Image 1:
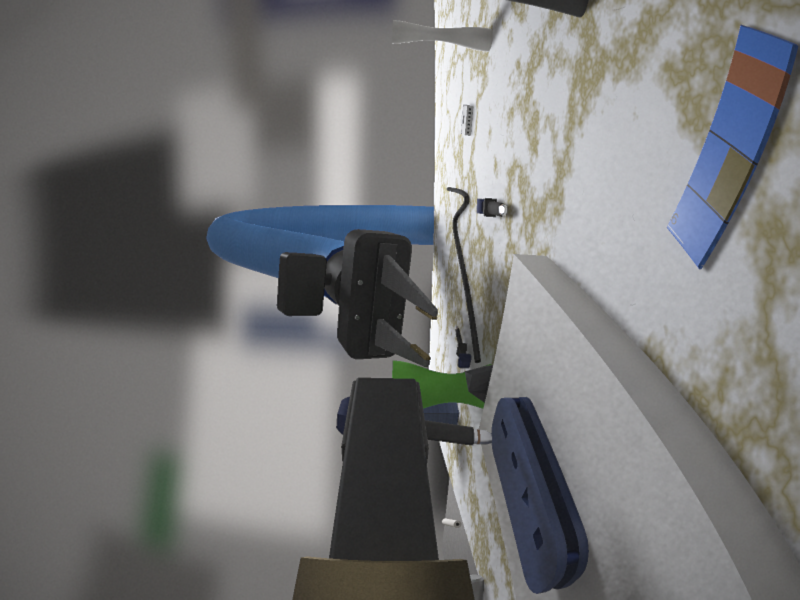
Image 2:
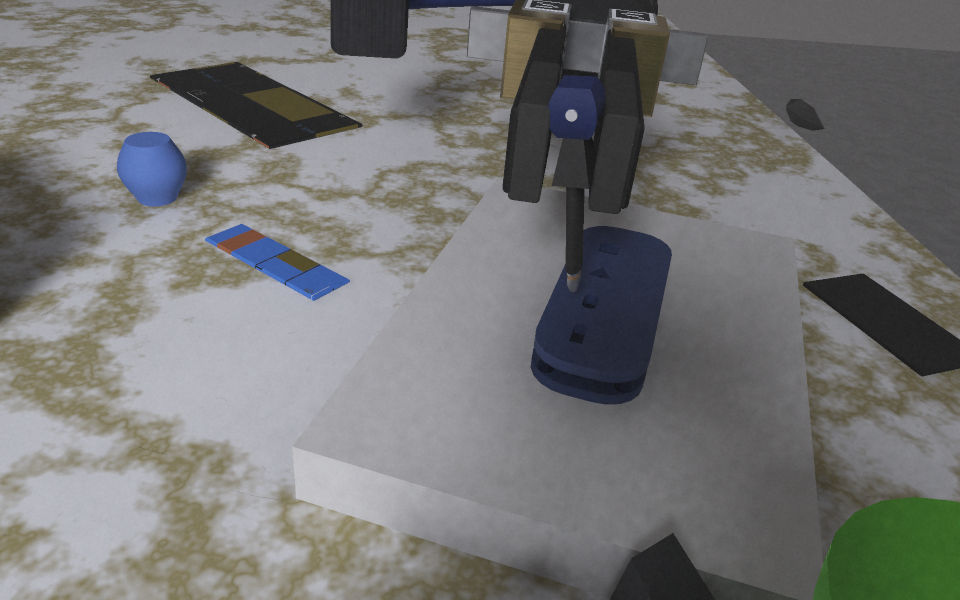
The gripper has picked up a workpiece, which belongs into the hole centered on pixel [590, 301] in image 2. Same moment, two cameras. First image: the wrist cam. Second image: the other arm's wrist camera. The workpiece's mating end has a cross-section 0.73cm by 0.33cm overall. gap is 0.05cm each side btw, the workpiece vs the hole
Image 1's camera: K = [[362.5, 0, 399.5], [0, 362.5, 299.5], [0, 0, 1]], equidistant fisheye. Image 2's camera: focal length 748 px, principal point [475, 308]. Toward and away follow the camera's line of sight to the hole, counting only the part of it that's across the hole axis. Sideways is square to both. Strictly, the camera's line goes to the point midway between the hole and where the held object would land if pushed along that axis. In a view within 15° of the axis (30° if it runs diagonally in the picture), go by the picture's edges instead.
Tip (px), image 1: [490, 438]
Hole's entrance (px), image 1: [514, 460]
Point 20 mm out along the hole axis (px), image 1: [466, 463]
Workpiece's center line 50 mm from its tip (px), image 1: [369, 420]
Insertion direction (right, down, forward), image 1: [1.00, 0.02, 0.03]
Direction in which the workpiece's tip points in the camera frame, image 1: [0.98, 0.18, -0.01]
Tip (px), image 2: [573, 287]
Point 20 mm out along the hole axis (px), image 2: [601, 245]
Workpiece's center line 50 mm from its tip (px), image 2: [576, 128]
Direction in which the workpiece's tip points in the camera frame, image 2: [0.07, 0.79, 0.61]
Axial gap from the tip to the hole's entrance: 9 mm
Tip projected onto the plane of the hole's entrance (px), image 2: [569, 312]
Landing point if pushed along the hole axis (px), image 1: [511, 436]

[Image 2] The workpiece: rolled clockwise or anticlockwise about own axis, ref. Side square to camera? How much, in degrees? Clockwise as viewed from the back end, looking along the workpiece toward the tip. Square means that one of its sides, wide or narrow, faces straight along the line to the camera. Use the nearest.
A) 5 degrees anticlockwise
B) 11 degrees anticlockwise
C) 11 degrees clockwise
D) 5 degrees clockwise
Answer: C

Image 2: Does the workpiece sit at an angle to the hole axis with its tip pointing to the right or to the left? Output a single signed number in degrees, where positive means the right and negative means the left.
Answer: 7

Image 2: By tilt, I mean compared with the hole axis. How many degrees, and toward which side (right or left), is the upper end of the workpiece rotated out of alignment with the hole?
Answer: 7° to the left

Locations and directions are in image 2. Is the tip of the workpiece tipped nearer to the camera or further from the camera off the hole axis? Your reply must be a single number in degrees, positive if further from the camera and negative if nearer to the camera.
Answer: 6

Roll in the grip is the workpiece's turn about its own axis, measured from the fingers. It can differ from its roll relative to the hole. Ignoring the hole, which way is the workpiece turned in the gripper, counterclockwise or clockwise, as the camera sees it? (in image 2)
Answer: It's turned clockwise in the gripper.

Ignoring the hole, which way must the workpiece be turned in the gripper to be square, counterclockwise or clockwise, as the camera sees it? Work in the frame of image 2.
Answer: It must be turned counterclockwise in the gripper.

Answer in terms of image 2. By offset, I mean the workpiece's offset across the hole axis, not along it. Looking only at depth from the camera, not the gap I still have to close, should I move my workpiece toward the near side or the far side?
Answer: Toward the far side.

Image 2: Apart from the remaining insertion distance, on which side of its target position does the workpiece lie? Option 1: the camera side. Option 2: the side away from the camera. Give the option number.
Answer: 1

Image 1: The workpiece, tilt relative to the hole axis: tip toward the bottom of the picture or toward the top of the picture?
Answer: Down

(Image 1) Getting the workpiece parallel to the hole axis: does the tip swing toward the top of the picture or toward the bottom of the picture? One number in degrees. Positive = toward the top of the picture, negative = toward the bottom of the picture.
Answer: 9
